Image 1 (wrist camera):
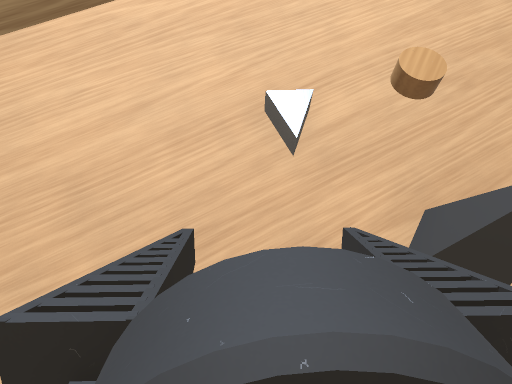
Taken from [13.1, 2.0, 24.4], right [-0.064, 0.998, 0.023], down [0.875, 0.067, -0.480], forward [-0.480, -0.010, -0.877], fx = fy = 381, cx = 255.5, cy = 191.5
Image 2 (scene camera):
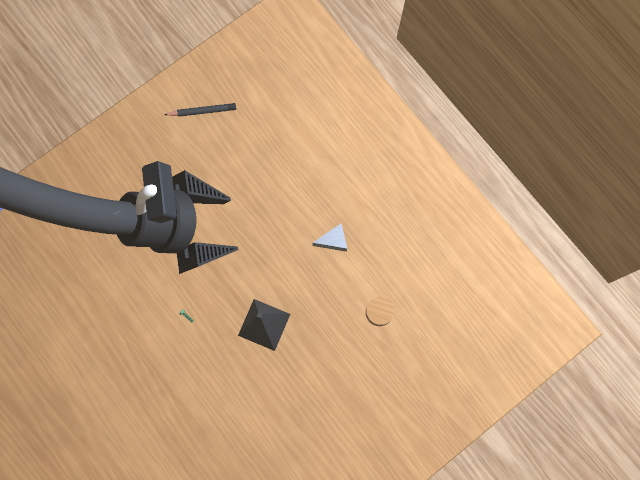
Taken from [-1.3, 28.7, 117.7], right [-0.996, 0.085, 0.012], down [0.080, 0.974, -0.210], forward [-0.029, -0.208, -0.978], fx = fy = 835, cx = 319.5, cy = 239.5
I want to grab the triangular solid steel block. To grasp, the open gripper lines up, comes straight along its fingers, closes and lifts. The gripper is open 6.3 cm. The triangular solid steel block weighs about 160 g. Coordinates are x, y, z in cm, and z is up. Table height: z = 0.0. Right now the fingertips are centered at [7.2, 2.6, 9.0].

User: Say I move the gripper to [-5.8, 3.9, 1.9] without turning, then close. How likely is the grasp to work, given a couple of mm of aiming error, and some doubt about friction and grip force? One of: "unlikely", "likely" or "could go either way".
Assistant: could go either way

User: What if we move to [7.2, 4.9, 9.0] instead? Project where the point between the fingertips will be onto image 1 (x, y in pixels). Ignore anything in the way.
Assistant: [322, 248]

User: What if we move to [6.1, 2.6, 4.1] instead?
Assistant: [264, 258]
